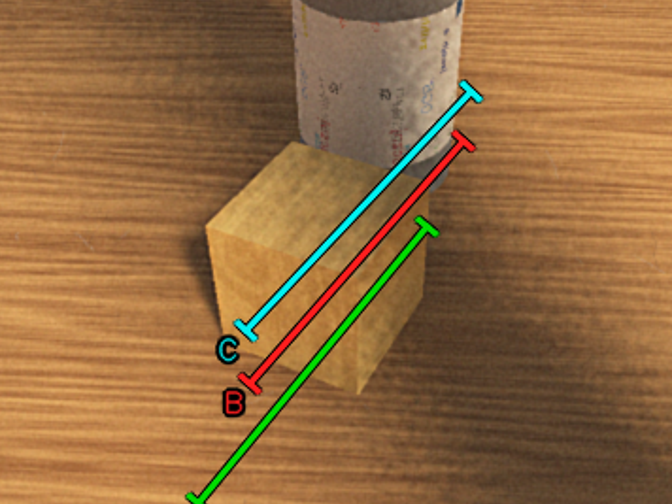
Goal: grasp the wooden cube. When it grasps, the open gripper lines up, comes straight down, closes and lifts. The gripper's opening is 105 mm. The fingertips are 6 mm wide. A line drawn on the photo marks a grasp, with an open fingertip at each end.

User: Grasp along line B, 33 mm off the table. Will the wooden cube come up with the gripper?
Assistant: Yes
